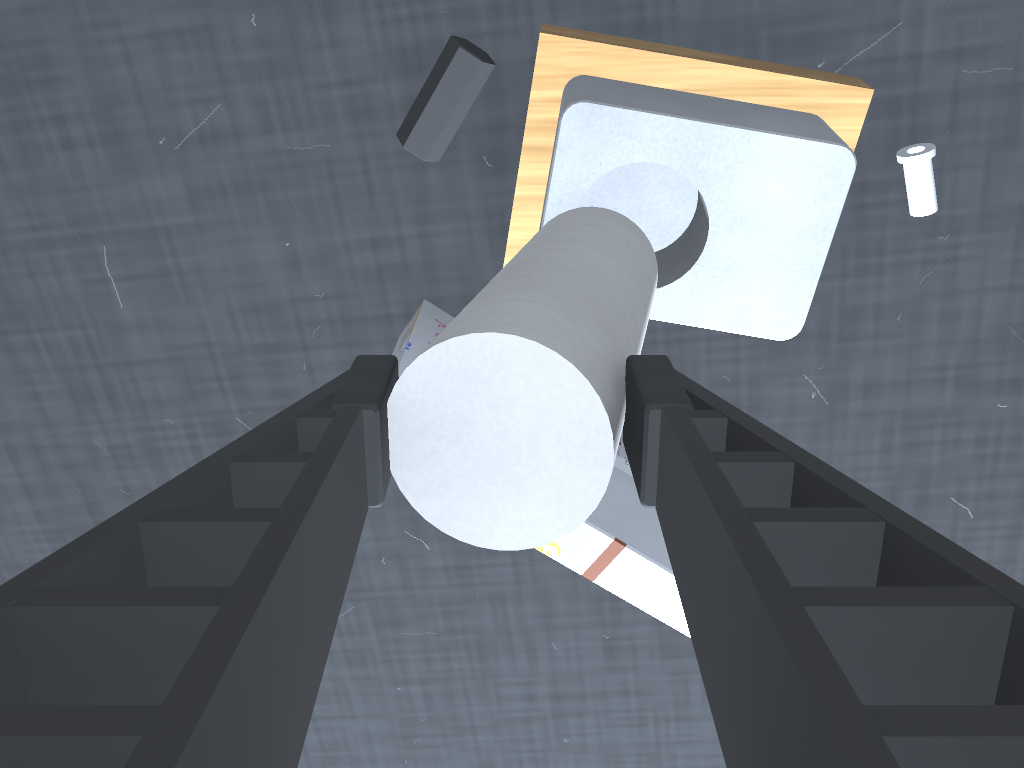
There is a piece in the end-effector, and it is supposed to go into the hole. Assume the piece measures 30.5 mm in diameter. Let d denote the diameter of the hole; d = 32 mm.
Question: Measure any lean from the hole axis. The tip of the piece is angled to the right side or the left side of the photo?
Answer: It is angled to the right side.
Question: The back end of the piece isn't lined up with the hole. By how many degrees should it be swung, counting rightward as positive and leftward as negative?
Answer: +6°
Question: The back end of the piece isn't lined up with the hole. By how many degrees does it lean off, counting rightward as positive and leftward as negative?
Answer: -6°
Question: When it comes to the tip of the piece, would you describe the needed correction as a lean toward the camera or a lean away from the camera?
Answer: Toward
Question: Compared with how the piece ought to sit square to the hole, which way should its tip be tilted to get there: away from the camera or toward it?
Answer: Toward it
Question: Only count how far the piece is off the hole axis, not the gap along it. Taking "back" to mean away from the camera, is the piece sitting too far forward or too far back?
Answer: too far back
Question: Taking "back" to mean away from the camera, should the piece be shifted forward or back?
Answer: forward
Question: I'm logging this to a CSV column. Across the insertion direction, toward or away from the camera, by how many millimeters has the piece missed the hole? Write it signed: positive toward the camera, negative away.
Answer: -4
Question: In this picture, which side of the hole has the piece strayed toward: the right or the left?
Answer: It has strayed toward the left.
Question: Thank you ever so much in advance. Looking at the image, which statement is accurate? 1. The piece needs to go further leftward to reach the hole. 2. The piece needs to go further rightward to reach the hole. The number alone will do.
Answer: 2
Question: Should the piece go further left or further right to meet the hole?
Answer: right
